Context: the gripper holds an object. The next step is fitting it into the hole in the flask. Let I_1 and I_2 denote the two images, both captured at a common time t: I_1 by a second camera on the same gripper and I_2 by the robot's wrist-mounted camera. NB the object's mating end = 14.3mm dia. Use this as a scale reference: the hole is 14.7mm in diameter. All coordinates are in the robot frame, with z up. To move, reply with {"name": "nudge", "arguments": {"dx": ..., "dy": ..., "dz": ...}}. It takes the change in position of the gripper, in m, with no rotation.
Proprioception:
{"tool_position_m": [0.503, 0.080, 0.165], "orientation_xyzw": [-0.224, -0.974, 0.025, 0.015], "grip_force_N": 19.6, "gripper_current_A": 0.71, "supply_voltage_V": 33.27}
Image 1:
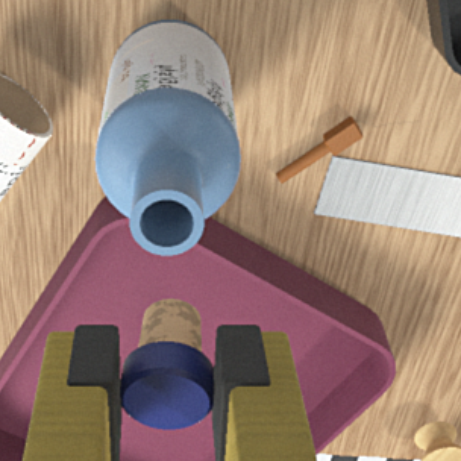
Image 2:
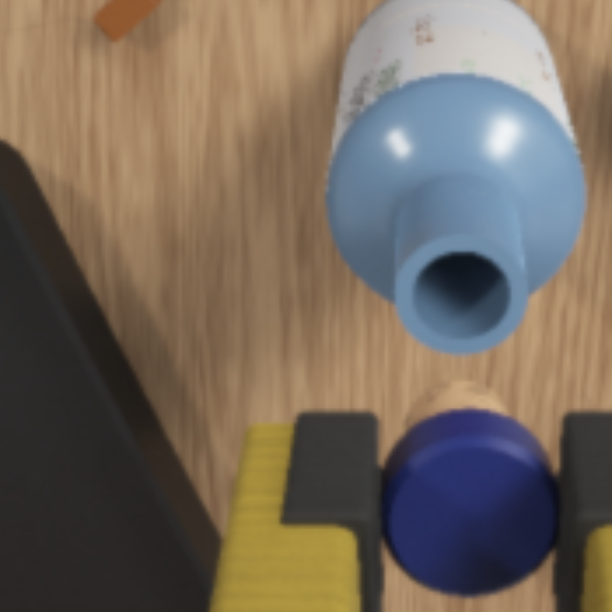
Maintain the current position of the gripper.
{"name": "nudge", "arguments": {"dx": 0.000, "dy": 0.000, "dz": 0.000}}
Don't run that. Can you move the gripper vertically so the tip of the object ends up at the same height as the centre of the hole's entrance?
{"name": "nudge", "arguments": {"dx": 0.000, "dy": 0.000, "dz": -0.041}}
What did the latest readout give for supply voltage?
33.27 V
